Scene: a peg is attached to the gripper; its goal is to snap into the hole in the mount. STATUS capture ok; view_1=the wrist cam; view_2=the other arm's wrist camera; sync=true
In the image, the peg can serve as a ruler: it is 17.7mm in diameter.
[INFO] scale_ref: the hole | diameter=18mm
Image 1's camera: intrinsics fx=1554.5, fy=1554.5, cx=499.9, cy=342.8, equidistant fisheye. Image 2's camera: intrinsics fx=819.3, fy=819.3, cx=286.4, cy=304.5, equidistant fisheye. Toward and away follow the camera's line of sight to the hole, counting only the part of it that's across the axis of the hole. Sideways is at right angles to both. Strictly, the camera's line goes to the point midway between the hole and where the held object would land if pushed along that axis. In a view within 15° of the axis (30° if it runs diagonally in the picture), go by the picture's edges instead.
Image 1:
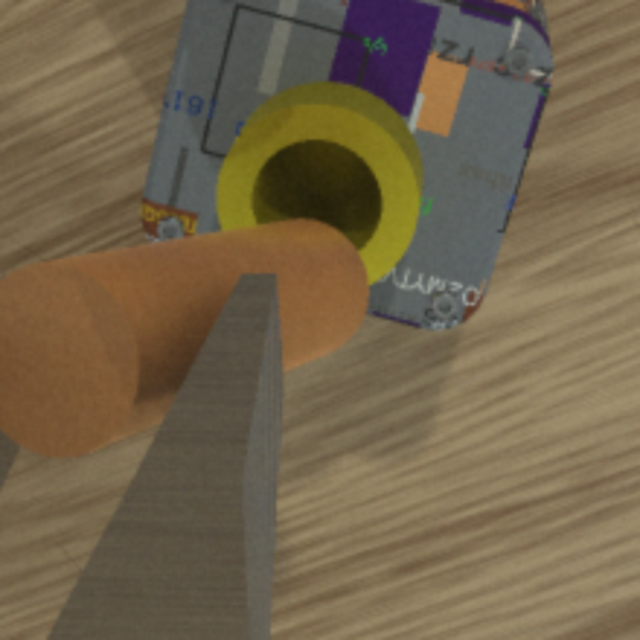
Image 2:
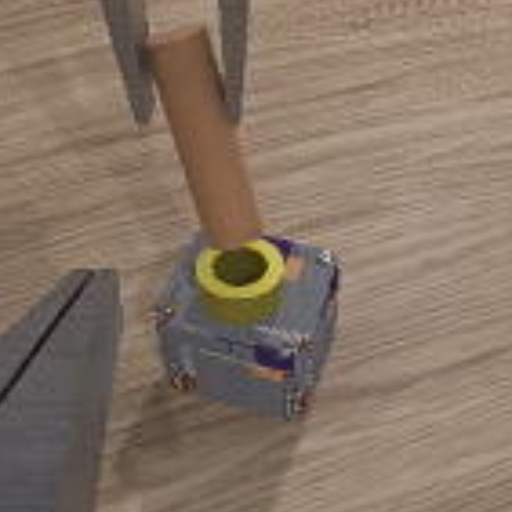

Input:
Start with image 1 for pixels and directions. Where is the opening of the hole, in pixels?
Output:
(316, 202)
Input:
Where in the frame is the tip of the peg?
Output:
(302, 288)
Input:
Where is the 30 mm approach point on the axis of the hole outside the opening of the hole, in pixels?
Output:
(288, 282)
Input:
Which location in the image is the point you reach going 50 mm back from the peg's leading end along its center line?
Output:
(116, 342)
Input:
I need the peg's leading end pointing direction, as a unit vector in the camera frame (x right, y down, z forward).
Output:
[0.24, -0.14, 0.96]
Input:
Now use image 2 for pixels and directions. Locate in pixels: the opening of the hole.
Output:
(239, 266)
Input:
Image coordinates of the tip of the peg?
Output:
(235, 235)
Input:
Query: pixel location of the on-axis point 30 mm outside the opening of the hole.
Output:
(235, 192)
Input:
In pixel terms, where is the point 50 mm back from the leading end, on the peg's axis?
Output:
(187, 76)
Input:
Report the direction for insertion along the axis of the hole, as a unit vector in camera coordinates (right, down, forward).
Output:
[0.00, 0.67, 0.74]
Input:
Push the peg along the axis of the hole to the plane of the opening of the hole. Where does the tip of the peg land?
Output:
(238, 278)
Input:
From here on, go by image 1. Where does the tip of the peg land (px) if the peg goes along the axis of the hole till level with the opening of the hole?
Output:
(318, 240)
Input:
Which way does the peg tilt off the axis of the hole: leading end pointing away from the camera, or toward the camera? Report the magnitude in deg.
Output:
away, 9.5°
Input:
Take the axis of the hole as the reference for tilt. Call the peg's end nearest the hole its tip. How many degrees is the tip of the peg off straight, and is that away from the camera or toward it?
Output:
9.5°, away from the camera
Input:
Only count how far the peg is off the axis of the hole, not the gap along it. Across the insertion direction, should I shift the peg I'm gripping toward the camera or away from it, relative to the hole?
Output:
I should shift it toward the camera.
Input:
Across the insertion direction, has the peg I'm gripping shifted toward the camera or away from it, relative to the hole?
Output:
It has shifted away from the camera.
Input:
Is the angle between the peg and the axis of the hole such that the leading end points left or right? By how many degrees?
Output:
right, 18.4°
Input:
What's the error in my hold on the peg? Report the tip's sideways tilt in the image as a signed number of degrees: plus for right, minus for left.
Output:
18.4°
